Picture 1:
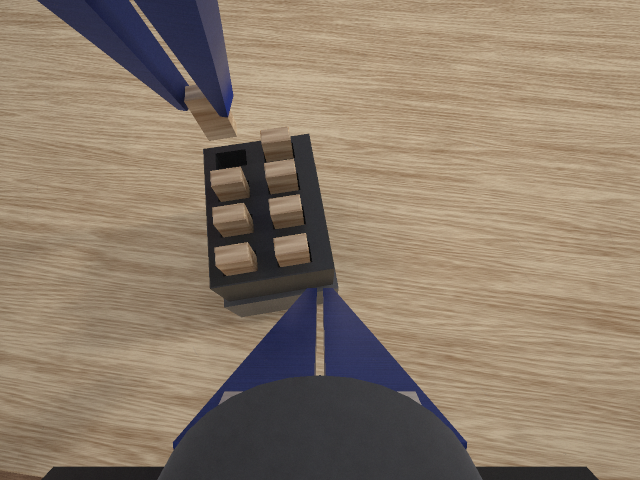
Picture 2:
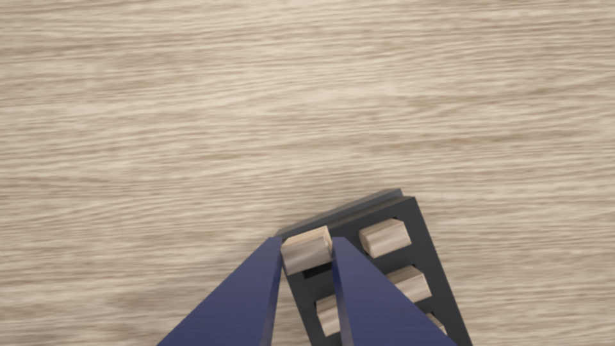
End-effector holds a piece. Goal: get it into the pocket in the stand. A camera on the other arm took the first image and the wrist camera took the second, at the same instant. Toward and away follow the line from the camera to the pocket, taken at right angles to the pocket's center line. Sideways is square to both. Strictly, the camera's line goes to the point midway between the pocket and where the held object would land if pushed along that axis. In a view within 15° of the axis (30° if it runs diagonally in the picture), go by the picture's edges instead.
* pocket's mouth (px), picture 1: [231, 159]
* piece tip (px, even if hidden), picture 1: [223, 132]
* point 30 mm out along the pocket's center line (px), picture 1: [218, 132]
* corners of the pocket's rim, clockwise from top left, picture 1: [215, 153], [245, 149], [247, 165], [216, 169]
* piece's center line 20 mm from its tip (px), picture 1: [212, 112]
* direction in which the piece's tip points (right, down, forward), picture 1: [0.08, 0.35, 0.93]
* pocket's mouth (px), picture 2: [319, 259]
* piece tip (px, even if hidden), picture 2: [311, 242]
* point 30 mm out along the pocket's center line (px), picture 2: [321, 269]
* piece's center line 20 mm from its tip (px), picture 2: [308, 248]
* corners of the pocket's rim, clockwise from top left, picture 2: [295, 254], [334, 239], [344, 264], [304, 279]
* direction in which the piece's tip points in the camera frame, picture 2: [0.07, 0.03, 1.00]
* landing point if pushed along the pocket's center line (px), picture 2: [310, 239]
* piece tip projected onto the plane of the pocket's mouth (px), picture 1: [229, 146]
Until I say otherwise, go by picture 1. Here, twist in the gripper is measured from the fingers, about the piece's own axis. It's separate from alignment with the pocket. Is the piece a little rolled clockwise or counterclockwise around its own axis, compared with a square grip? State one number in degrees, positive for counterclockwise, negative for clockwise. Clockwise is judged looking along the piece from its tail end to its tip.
+19
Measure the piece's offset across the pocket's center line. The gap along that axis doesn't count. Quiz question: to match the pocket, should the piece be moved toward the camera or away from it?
Toward it
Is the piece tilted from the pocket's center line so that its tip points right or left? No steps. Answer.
right
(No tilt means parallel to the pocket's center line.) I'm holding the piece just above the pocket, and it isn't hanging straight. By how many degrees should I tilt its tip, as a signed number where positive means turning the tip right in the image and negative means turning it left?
-4°
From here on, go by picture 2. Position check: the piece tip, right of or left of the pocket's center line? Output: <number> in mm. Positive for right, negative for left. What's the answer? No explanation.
-4.8
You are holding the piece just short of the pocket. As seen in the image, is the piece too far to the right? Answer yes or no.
No
